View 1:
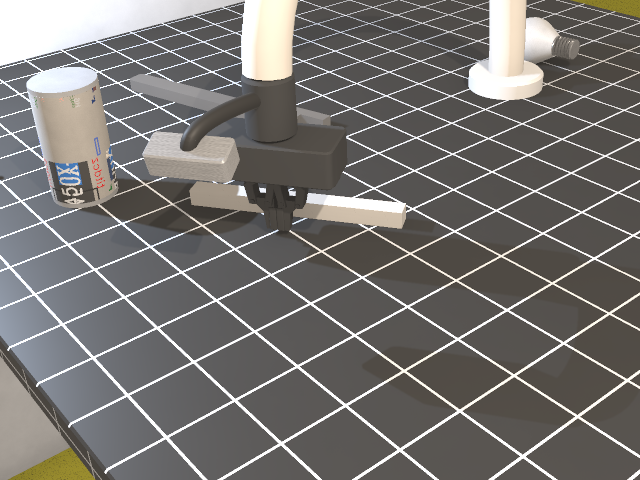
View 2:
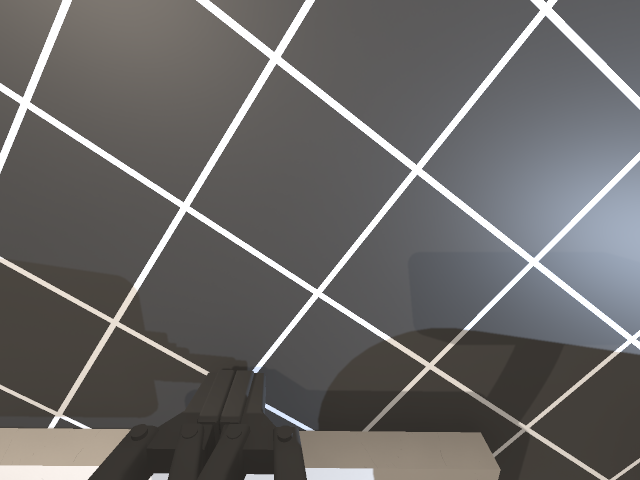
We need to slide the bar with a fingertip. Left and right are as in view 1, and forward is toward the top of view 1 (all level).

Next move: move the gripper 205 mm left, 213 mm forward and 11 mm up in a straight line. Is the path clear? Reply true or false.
false
